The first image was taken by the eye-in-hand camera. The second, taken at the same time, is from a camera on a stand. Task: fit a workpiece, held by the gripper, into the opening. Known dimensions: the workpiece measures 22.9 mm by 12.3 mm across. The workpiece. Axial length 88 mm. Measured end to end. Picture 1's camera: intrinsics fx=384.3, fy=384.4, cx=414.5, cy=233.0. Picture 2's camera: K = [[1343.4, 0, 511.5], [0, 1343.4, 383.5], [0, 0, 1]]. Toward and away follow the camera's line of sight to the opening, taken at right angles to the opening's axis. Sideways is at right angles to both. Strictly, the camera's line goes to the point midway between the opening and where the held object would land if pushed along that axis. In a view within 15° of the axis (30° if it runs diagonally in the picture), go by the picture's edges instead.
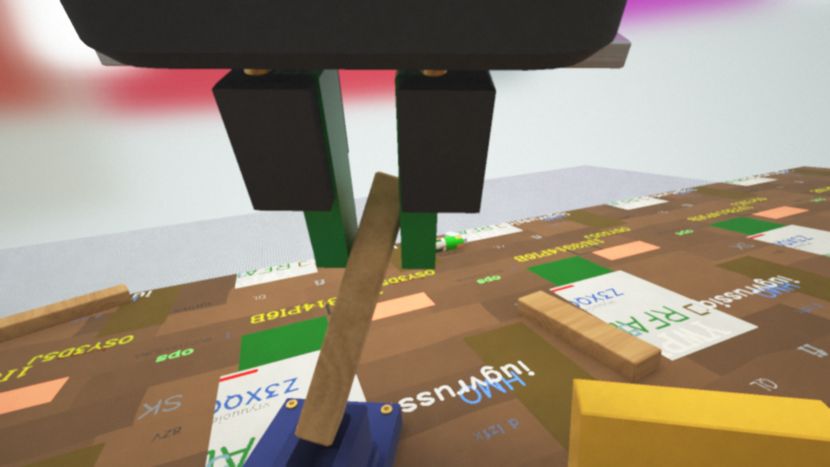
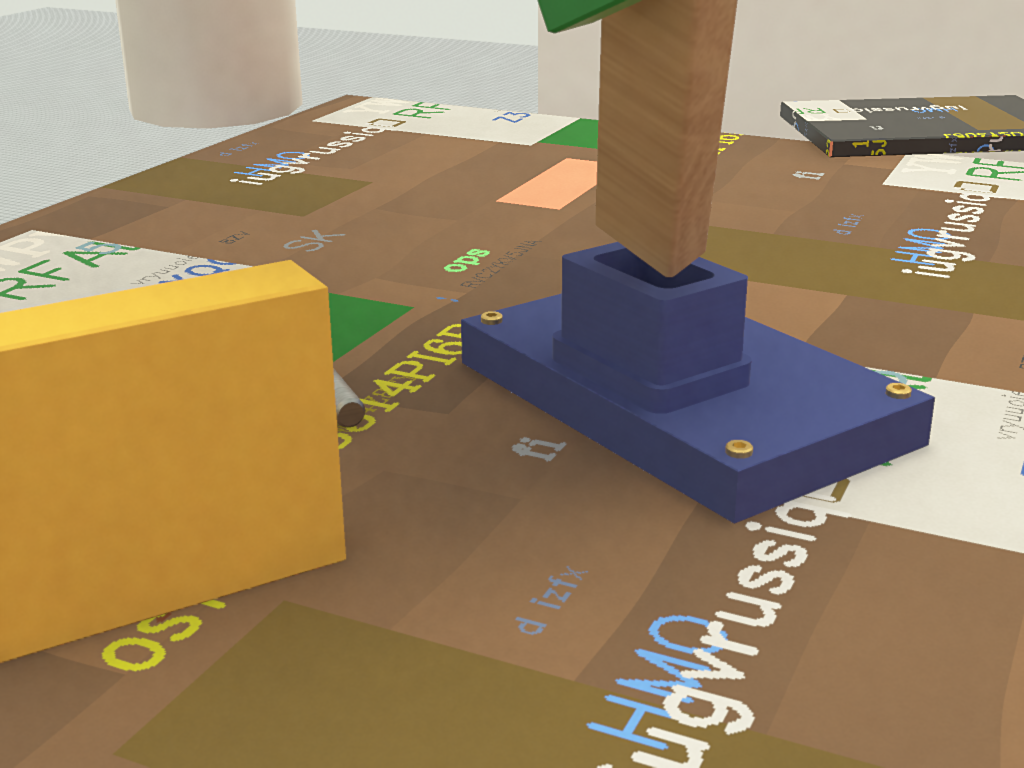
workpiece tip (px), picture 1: [319, 426]
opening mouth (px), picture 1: [320, 440]
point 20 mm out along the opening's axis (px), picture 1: [311, 392]
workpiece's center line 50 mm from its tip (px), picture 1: [362, 285]
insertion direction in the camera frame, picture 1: [0.07, 0.95, 0.30]
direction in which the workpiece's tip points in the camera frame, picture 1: [-0.29, 0.96, -0.05]
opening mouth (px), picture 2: [652, 266]
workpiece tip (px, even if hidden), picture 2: [649, 238]
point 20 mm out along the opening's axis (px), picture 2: [656, 176]
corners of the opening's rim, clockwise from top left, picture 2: [587, 257], [641, 244], [721, 275], [665, 290]
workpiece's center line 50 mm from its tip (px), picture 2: [664, 54]
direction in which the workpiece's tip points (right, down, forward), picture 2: [0.03, 0.60, 0.80]
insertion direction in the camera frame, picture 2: [0.01, 0.91, 0.41]
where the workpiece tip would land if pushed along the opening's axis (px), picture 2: [648, 266]
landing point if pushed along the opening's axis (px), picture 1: [322, 441]

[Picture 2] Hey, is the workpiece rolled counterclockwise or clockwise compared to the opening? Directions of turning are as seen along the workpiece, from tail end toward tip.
counterclockwise

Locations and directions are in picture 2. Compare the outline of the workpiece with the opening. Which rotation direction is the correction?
Clockwise

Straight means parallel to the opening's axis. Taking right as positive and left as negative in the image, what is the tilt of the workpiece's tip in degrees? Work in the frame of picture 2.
-2°

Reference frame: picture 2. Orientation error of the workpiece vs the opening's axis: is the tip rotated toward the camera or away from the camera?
away

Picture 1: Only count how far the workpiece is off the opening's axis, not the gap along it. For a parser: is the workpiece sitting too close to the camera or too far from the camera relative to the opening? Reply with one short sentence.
It is too close to the camera.

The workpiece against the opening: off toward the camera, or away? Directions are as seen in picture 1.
toward the camera
